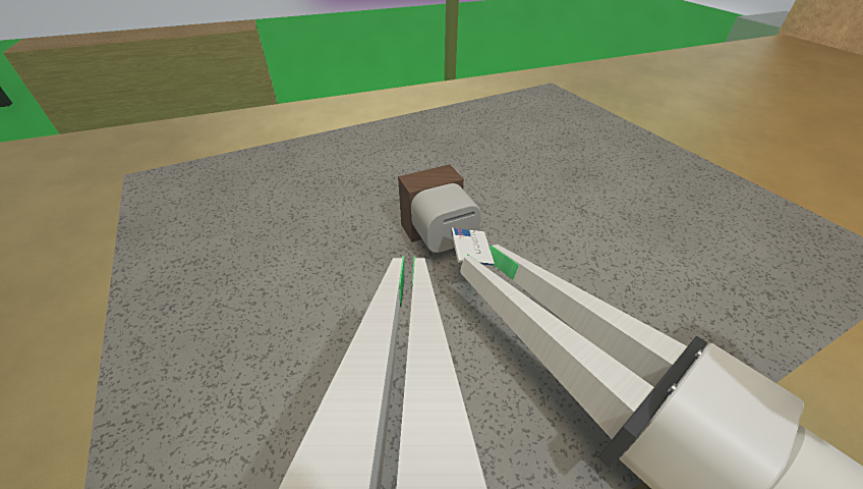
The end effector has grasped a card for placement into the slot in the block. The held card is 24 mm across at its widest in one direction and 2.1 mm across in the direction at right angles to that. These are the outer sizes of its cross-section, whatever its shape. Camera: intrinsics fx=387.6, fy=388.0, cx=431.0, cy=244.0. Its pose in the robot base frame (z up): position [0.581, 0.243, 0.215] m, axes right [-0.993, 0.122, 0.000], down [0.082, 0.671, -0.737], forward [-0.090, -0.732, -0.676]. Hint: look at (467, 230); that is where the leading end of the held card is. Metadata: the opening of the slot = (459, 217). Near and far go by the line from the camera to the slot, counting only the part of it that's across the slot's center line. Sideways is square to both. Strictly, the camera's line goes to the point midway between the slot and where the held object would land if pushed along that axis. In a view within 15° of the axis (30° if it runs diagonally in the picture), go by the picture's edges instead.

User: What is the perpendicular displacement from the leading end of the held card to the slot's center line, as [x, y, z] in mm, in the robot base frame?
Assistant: [0.1, 0.0, 2.7]

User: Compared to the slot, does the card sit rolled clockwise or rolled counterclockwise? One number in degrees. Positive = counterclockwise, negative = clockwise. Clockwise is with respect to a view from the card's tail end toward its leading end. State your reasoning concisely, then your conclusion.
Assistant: Across its leading end, its midline runs from (451, 228) to (483, 232)
Matched to the slot, that would run from (450, 231) to (484, 229)
So it's rolled about 13° clockwise
Answer: -13

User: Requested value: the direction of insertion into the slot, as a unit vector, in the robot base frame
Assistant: [0.29, -0.96, 0.00]

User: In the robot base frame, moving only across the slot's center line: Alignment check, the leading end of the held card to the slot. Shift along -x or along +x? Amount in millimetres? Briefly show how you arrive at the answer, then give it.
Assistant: Move right ≈ 1.4 mm, along [-0.81, -0.25, 0.52]
Move to the far side ≈ -2.4 mm, along [-0.50, -0.15, -0.85]
x: 1.4 × -0.81 + -2.4 × -0.5 = 0.1 mm
Answer: 0.1 mm +x

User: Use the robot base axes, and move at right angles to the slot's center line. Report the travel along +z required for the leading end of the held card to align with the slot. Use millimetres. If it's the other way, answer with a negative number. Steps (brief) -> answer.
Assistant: Move right ≈ 1.4 mm, along [-0.81, -0.25, 0.52]
Move to the far side ≈ -2.4 mm, along [-0.50, -0.15, -0.85]
z: 1.4 × 0.52 + -2.4 × -0.85 = 2.8 mm
Answer: 2.8

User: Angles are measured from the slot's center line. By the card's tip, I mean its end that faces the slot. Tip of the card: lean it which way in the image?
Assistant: Left

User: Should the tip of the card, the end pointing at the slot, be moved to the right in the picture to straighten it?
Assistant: No

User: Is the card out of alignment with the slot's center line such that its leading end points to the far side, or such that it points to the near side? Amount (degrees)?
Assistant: 10° to the far side

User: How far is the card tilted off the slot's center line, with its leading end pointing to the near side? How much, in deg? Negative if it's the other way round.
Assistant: -10
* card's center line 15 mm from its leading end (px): (471, 245)
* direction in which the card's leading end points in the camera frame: [-0.10, -0.67, 0.73]
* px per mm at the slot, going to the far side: 0.9
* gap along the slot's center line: 12.6 mm
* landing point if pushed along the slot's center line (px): (459, 220)
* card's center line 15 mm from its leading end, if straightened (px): (478, 243)
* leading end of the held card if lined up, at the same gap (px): (467, 227)
